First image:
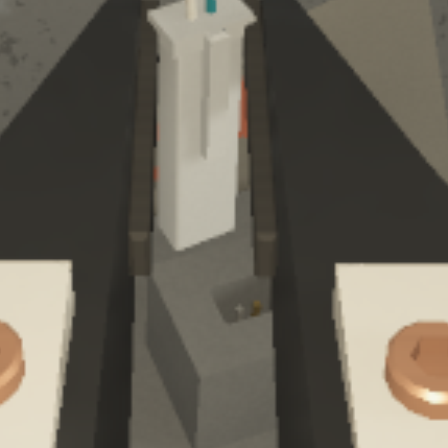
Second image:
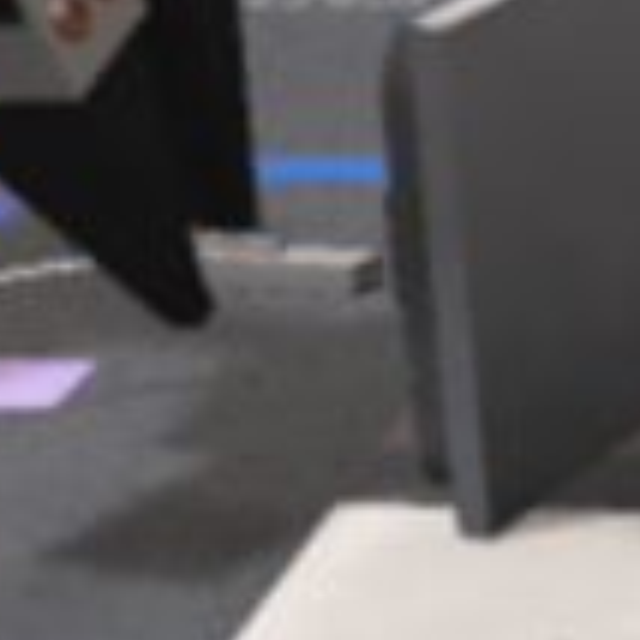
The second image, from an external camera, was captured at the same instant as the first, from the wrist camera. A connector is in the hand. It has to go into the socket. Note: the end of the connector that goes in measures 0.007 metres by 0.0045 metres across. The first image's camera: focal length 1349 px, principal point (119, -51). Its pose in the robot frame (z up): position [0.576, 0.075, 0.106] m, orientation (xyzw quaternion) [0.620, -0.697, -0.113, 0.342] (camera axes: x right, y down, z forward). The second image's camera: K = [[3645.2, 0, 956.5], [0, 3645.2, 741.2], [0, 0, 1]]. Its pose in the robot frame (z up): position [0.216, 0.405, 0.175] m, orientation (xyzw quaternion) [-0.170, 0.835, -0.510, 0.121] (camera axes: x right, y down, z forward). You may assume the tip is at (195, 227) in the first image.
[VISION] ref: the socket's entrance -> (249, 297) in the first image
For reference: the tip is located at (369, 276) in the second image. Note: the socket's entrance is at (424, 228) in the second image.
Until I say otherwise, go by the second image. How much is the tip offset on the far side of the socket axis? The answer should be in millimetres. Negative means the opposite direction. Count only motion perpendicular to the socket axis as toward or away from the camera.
-1.5

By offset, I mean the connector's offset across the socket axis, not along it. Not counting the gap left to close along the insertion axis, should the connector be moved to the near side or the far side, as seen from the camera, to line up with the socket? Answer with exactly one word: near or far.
far

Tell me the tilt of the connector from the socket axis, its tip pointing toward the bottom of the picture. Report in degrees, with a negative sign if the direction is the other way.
-3

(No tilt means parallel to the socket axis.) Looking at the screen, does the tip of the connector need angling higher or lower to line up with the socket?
Lower

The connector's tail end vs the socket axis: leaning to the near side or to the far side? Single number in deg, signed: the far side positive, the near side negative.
1

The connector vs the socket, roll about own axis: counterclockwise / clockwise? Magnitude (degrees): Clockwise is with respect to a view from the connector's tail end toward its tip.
counterclockwise, 6°

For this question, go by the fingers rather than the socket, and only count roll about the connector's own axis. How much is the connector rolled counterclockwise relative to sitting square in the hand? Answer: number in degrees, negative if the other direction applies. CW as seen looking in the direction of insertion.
29

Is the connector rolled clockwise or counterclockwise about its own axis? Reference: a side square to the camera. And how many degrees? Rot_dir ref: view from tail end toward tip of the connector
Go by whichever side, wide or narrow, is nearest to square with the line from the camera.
Hard to tell from this view: probably between 23° clockwise and 25° counterclockwise. I'd look again from closer, or from another side.

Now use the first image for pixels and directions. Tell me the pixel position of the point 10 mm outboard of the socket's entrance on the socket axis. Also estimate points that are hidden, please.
(255, 234)

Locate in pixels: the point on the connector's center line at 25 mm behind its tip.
(200, 41)

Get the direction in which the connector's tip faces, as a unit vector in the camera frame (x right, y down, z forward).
[0.02, 0.81, 0.58]

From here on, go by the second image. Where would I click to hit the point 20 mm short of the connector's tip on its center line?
(238, 266)

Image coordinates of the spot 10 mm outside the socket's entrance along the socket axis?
(356, 219)

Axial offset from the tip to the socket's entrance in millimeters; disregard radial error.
6.2 mm

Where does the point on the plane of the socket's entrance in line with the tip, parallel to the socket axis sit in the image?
(411, 281)

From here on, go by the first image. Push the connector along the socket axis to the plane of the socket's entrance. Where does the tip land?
(193, 265)

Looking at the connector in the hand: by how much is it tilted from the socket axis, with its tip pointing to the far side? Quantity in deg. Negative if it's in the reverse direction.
-3

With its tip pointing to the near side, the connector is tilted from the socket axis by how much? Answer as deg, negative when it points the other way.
3
